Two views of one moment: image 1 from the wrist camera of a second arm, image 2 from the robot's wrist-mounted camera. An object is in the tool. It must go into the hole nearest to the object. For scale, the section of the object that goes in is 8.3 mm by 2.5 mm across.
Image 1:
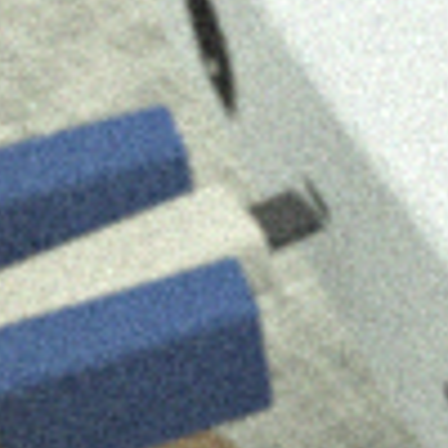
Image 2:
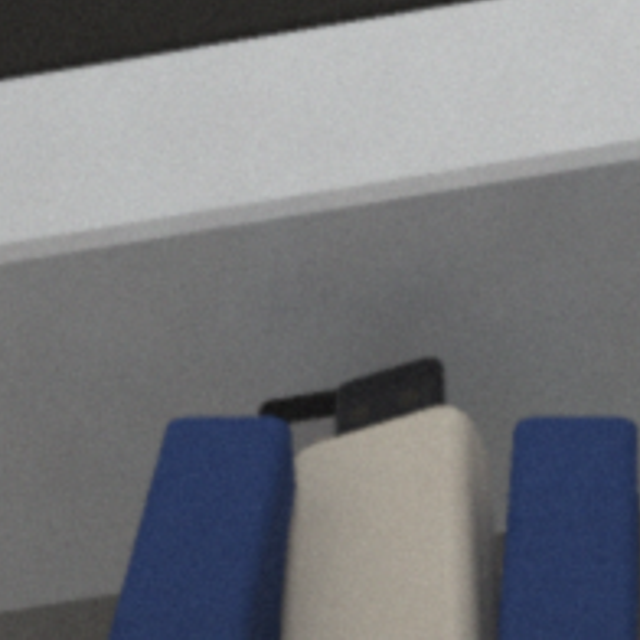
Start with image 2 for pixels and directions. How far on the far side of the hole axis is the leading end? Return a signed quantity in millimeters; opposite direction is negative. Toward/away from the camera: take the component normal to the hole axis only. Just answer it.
-6.8

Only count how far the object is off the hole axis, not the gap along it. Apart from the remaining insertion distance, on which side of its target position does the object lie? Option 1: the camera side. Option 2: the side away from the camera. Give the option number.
1

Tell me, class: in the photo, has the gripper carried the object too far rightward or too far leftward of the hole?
It has carried it too far rightward.

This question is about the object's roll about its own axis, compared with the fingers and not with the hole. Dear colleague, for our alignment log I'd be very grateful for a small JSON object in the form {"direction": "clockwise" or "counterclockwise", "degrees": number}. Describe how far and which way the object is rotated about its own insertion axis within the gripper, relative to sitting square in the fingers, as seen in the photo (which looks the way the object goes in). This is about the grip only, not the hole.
{"direction": "counterclockwise", "degrees": 16}

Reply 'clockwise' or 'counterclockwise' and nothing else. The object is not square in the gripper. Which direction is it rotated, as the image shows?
counterclockwise

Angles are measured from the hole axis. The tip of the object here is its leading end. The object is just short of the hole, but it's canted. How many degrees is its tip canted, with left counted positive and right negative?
+6°

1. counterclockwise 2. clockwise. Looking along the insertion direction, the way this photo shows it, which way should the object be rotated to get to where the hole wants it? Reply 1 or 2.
2

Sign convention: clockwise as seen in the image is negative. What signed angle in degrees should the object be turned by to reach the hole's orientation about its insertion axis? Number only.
-6

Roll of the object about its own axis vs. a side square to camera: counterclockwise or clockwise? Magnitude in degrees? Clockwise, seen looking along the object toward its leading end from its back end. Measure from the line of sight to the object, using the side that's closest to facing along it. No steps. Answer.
counterclockwise, 19 degrees
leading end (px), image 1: x=308, y=208
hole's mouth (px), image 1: x=317, y=199
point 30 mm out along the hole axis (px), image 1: x=42, y=286
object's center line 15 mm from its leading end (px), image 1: x=174, y=265
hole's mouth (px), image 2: x=313, y=406
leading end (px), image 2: x=390, y=378
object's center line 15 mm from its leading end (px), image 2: x=390, y=565
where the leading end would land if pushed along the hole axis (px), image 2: x=394, y=345
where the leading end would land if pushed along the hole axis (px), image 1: x=335, y=199

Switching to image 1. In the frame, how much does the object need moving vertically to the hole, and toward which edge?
0.7 mm, toward the top edge

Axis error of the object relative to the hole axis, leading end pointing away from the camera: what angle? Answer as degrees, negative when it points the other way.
2

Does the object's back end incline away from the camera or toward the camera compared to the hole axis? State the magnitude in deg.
toward, 2 degrees
